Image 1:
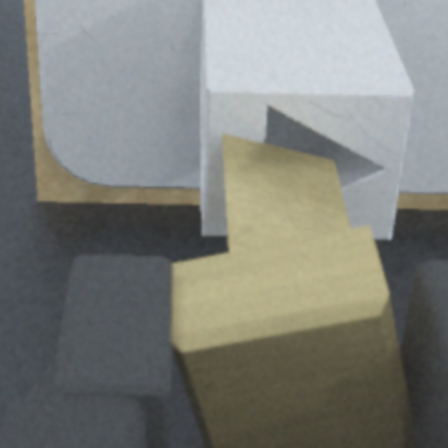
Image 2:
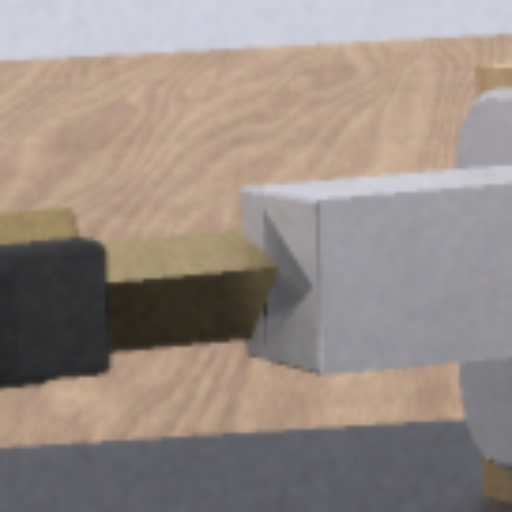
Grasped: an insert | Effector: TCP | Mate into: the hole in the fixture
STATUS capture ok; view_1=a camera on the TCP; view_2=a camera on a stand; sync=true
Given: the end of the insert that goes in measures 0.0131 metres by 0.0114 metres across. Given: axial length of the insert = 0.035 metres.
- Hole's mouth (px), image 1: x=303, y=168
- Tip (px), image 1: x=267, y=174
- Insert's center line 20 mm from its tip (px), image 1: x=282, y=287
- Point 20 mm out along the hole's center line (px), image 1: x=324, y=278
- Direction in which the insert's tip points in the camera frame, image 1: [0.00, -0.51, 0.86]
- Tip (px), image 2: x=255, y=278
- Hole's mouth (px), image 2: x=279, y=280
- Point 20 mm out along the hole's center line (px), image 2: x=116, y=294
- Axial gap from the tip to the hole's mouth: 1.3 mm
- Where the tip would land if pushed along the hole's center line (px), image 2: x=265, y=277
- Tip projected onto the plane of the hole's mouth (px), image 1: x=266, y=168

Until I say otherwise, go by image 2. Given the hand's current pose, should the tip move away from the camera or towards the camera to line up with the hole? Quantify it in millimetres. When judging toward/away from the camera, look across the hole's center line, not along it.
4.2 mm towards

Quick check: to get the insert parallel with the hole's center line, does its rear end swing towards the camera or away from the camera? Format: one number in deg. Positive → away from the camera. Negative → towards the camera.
0

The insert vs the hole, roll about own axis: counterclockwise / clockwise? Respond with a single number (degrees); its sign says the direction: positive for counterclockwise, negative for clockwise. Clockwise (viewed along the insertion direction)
15

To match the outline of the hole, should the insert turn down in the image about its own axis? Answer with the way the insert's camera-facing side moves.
Yes

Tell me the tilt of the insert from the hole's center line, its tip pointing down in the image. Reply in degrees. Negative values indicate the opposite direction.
0

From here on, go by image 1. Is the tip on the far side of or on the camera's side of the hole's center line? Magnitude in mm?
0.8 mm to the camera's side

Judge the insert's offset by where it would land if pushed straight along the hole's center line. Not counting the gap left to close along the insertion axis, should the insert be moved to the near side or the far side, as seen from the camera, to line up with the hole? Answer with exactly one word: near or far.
far

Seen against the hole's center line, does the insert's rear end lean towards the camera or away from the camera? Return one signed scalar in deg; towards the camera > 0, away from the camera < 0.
0
